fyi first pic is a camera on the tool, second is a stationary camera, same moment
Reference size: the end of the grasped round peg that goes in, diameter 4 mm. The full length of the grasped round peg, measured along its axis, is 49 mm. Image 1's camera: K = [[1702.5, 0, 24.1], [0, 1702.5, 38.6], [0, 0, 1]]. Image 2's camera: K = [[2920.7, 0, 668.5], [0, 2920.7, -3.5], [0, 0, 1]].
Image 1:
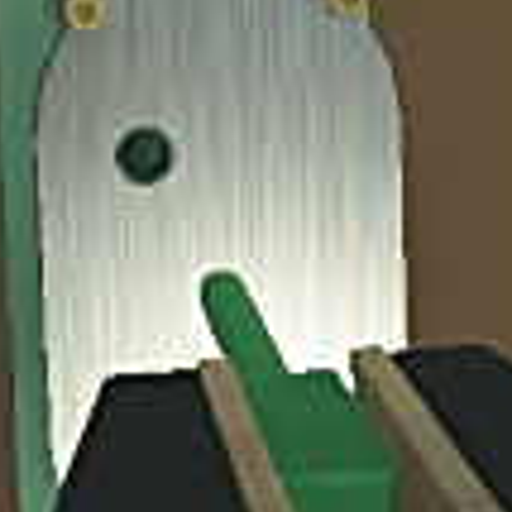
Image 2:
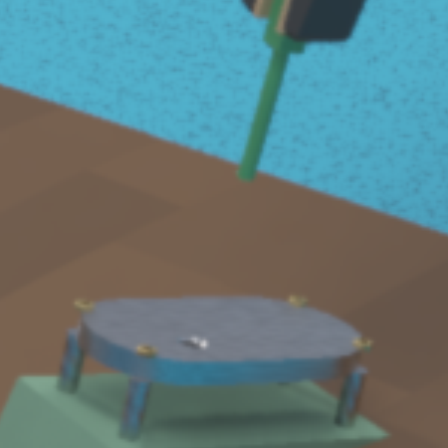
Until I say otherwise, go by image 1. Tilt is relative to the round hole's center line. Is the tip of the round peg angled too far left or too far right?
Too far right

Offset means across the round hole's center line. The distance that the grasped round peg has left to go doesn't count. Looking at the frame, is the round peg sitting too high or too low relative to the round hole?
Too low
